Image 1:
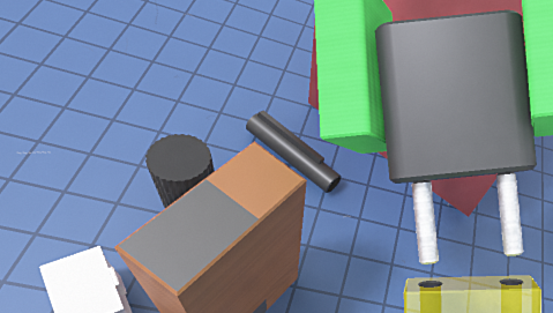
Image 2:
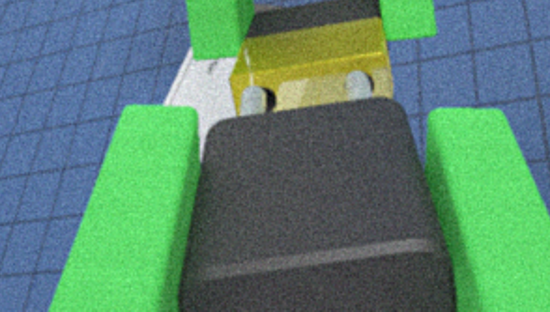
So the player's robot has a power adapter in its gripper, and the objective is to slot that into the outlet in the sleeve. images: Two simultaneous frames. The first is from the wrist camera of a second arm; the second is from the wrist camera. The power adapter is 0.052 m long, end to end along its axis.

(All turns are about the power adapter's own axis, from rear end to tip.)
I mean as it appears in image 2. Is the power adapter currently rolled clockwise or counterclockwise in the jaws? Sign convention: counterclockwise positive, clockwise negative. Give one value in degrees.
9

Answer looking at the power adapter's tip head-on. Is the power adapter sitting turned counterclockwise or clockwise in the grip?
Clockwise
